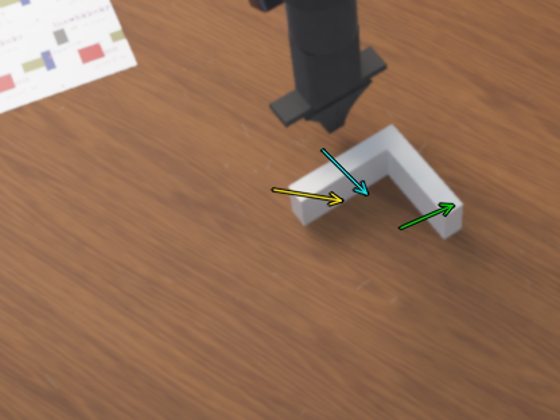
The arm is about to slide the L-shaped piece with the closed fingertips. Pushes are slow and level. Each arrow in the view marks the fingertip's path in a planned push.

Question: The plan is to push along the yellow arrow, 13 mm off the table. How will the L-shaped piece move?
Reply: It slides, and turns counterclockwise by about 25° (seen from above).

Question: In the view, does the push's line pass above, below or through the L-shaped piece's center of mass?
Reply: Below it

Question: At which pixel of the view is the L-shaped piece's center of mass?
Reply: (381, 180)

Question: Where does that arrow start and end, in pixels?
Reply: From (273, 189) to (341, 200)
